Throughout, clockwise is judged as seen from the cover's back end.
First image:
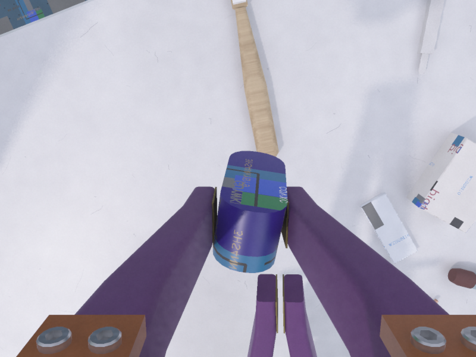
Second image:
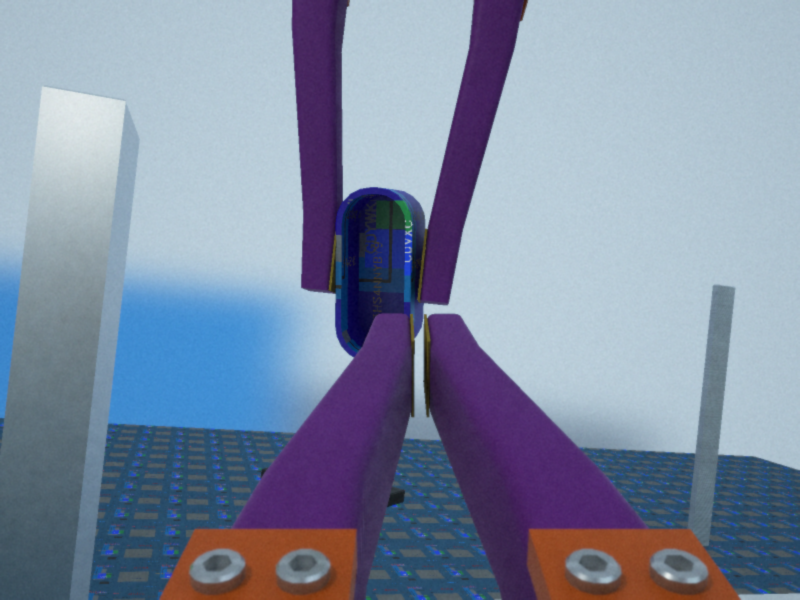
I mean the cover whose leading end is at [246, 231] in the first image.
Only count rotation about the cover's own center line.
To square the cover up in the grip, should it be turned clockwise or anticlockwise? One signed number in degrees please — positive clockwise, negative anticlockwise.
-4

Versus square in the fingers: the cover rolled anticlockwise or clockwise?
Clockwise

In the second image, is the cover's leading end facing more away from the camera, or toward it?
Toward
